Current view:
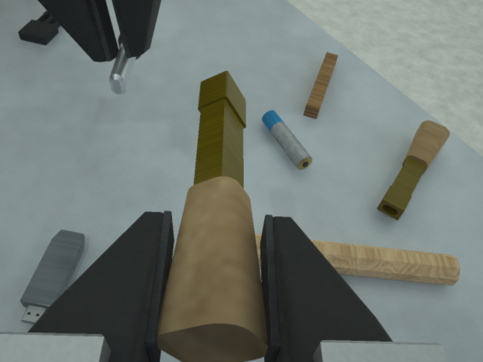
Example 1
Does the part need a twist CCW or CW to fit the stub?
It needs a 29° twist CW.
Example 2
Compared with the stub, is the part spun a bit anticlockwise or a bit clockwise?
anticlockwise
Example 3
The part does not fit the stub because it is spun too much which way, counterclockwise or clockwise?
counterclockwise
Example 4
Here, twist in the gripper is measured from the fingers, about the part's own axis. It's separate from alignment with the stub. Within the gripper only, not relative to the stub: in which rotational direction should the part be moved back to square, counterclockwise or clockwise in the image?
Clockwise
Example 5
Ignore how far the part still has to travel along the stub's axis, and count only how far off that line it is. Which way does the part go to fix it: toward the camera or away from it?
Away from the camera, 9.5 mm.
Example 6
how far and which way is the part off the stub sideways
31.5 mm right
